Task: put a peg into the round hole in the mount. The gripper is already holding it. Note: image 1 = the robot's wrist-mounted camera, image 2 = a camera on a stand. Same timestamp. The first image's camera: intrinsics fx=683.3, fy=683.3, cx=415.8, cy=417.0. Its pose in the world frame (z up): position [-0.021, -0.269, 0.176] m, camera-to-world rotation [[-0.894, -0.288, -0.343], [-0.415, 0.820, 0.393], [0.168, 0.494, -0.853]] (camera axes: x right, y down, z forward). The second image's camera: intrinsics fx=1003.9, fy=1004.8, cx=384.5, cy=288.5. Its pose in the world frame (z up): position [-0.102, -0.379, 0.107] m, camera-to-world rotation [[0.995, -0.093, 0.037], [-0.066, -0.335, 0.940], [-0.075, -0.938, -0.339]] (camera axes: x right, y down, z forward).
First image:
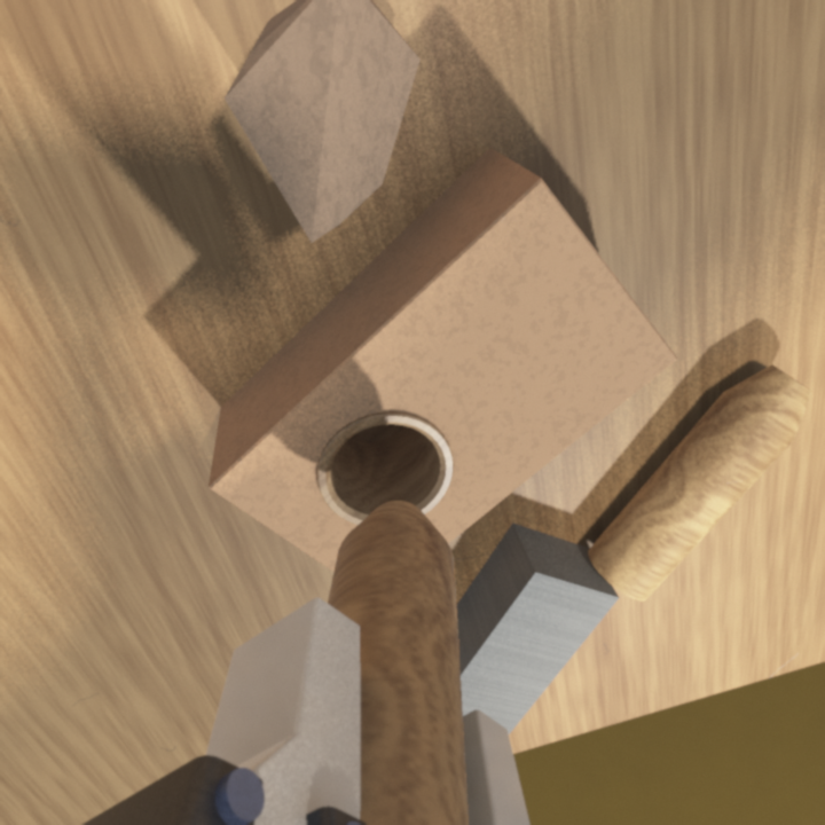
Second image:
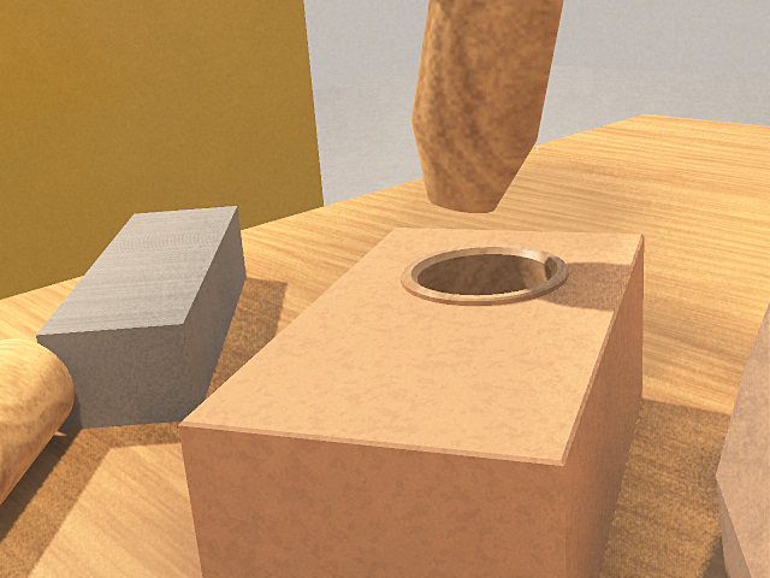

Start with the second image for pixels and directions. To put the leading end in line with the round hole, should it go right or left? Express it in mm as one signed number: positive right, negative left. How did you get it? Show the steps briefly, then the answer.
Leading end at (461, 203), round hole at (483, 269)
Gap along the axis ≈ 12.7 mm
Pushed straight in, it lands at (464, 263)
Its miss has a component of 18.9 px left
Scale that way ≈ 4.97 px/mm
Offset = 18.9 / 4.97 = 3.8 mm
Answer: 3.8
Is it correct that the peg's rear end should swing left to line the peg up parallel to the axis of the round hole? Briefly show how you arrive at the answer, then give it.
Leading end at (461, 203)
30 mm back along its center line: (487, 51)
If it were straight, that would be at (453, 50)
The difference has a component of 33.5 px right
At about 5.3 px/mm, that's 33.5 / 5.3 = 6.3 mm
Its rear end leans asin(6.3 / 30) = 12° that way, so its leading end points left
Answer: yes
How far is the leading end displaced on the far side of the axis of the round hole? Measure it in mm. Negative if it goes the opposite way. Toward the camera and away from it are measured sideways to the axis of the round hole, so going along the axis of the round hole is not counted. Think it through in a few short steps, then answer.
The second image: leading end at (461, 203), round hole at (483, 269)
The first image: leading end at (398, 526), round hole at (386, 474)
Let g be the gap along the axis, d the offset away from the second image's camera, and s the offset to the right in the second image
s ≈ -3.8 mm
In the second image it looks 13.4 mm out along the axis: 0.95 g + 0.33 d = 13.4
In the first image it looks -0.1 mm across the axis (right is positive): -0.67 d - 0.74 s = -0.1
Solving: g = 12.6 mm, d = 4.3 mm
Answer: 4.3
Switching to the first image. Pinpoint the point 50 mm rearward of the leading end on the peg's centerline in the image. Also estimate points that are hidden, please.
(385, 696)
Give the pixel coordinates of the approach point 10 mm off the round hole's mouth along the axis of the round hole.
(392, 499)
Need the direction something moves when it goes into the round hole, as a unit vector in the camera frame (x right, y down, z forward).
[-0.17, -0.49, 0.85]
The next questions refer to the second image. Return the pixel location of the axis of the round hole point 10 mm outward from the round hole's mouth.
(481, 221)
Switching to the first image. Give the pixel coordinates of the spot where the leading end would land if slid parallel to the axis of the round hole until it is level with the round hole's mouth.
(390, 493)
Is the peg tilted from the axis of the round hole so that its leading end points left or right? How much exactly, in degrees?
right, 9°
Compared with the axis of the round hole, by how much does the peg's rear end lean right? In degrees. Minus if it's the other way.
-9
